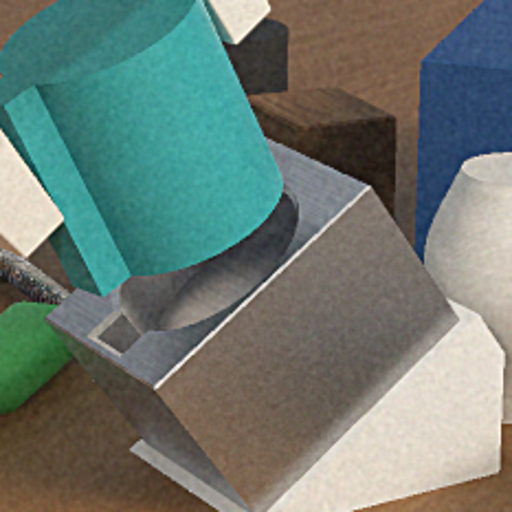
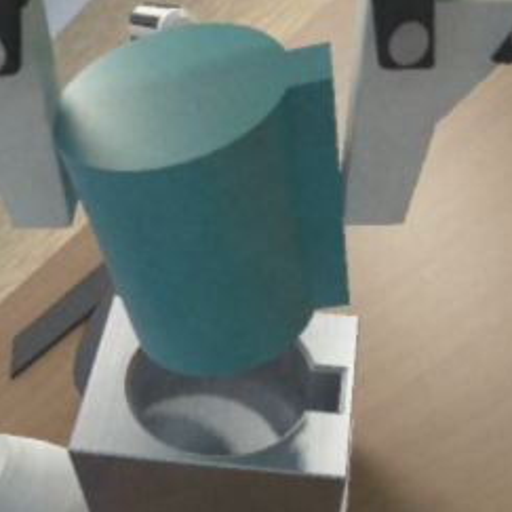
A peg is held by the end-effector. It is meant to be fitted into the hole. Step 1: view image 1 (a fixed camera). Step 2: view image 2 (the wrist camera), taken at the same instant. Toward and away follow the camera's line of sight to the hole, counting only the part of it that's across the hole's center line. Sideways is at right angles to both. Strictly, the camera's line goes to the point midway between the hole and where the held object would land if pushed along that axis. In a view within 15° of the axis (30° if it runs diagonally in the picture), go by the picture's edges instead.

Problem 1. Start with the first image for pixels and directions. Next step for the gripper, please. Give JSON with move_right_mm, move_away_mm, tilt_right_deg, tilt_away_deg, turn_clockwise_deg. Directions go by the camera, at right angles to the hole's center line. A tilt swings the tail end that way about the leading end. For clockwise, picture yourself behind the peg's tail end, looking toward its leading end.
{"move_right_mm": -1.6, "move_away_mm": 6.4, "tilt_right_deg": -9, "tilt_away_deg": -3, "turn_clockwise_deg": 7}
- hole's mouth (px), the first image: (204, 252)
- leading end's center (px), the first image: (188, 215)
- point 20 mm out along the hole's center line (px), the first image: (143, 170)
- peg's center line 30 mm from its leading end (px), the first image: (116, 65)
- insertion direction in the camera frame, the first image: [0.36, 0.70, 0.62]
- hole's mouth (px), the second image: (220, 378)
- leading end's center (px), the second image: (224, 305)
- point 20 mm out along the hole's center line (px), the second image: (216, 295)
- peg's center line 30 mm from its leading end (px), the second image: (182, 144)
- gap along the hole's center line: 11.8 mm
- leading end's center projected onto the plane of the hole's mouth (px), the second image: (226, 352)
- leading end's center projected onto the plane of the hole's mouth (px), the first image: (224, 263)
